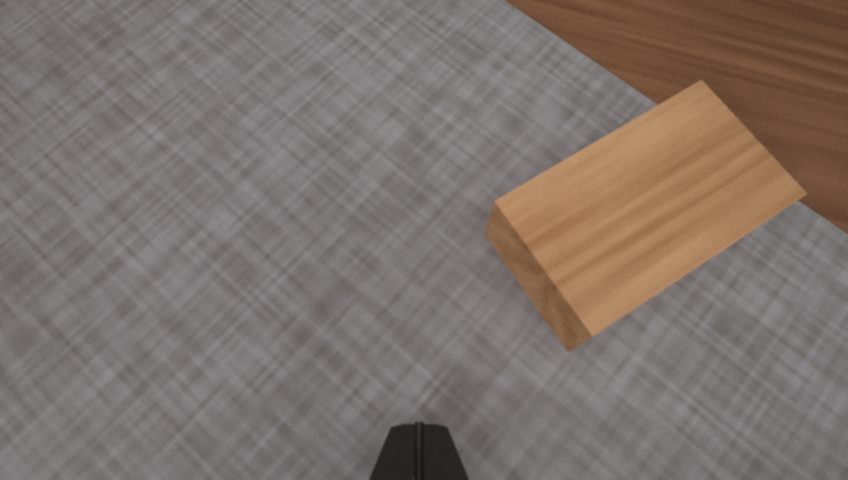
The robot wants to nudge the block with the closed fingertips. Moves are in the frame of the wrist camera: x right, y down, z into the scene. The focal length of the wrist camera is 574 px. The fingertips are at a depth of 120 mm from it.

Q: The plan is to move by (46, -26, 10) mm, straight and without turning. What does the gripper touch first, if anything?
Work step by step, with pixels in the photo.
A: Path of the gripper's tip: (419, 434) to (623, 303)
Height above the table: 9 mm to 9 mm
After 34 mm, a finger hits the block at (582, 339).
Answer: The block

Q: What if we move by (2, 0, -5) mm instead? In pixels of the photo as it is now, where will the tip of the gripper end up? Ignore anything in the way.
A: (430, 442)
